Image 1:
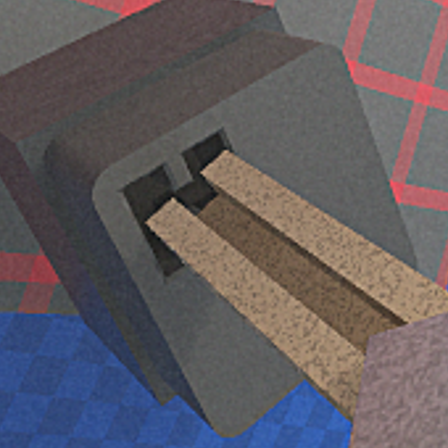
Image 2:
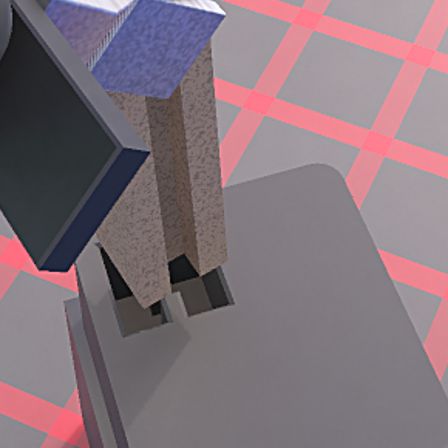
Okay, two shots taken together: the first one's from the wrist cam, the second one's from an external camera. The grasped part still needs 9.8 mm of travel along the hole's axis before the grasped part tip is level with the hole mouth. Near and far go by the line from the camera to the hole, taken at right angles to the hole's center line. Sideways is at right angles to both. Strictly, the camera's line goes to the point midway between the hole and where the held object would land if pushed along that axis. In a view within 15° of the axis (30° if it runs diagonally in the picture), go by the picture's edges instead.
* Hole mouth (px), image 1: (194, 205)
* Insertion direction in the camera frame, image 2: [-0.02, 0.73, 0.69]
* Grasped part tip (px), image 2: (161, 249)
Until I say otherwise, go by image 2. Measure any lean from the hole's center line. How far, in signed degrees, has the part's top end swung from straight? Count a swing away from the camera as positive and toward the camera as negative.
-3.2°
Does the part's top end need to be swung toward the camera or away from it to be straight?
The top end needs to be swung away from the camera.
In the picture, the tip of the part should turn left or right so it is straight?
left
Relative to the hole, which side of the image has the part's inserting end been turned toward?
Right
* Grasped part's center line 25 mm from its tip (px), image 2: (153, 187)
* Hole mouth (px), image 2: (163, 273)
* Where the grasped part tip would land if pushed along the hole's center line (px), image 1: (195, 205)
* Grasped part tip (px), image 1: (214, 217)
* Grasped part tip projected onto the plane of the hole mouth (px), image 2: (163, 273)
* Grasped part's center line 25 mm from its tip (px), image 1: (269, 260)
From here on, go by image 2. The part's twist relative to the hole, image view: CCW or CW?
CCW
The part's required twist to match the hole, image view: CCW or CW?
CW
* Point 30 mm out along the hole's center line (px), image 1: (260, 245)
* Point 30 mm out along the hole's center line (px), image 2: (157, 195)
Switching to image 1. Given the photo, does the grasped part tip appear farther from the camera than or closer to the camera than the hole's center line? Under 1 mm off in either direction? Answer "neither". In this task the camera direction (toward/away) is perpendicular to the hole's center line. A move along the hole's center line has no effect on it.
neither
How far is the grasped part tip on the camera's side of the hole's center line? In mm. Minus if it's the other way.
-0.1
